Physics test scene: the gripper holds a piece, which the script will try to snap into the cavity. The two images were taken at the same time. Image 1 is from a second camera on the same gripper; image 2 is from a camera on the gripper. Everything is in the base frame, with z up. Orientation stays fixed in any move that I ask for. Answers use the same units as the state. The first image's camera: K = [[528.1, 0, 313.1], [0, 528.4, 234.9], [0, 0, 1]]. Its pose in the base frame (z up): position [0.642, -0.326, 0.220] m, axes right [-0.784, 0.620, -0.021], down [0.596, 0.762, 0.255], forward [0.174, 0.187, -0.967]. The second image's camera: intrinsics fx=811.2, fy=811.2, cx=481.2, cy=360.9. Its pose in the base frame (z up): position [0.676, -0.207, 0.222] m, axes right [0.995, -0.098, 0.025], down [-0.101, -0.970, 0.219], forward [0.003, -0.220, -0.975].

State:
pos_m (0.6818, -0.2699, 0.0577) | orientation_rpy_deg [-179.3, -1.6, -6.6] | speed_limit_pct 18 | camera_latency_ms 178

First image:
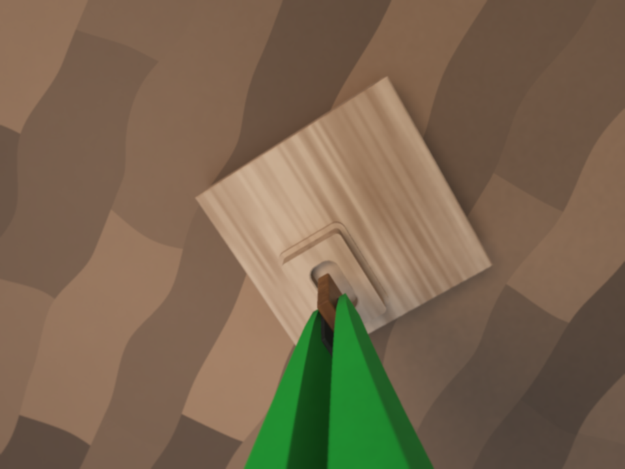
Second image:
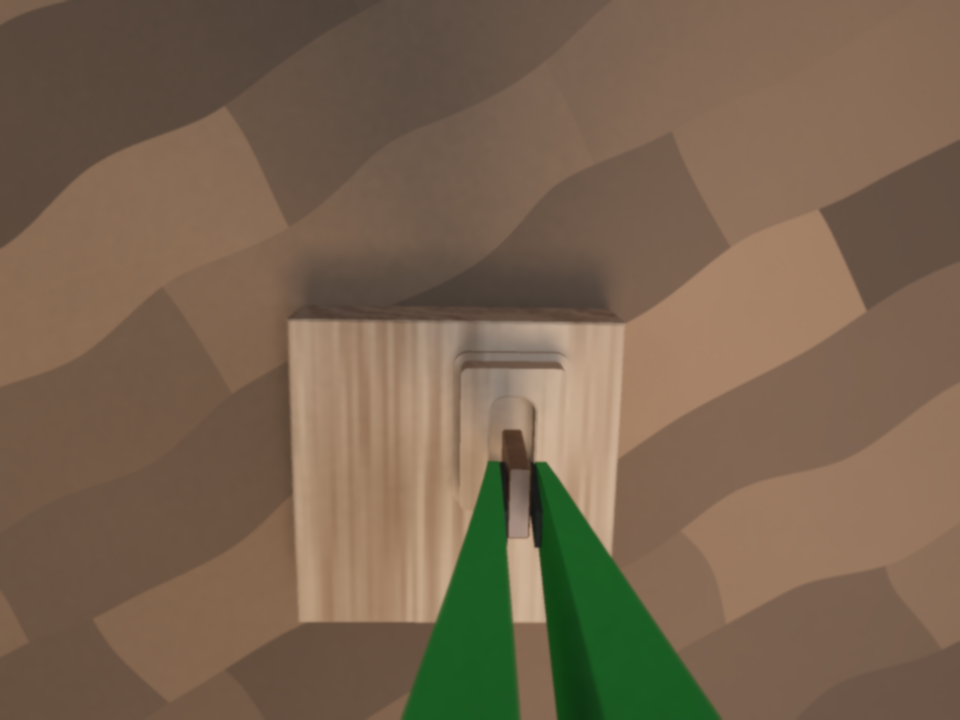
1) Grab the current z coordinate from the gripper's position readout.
0.0577 m
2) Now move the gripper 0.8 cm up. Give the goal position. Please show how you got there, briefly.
Now at (0.6818, -0.2699, 0.0577)
Move by (0.0000, 0.0000, 0.0080)
x: 0.6818 + 0.0000 = 0.6818
y: -0.2699 + 0.0000 = -0.2699
z: 0.0577 + 0.0080 = 0.0657
Final answer: (0.6818, -0.2699, 0.0657)
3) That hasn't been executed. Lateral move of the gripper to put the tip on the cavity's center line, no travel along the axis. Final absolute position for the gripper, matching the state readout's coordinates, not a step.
(0.6828, -0.2682, 0.0577)
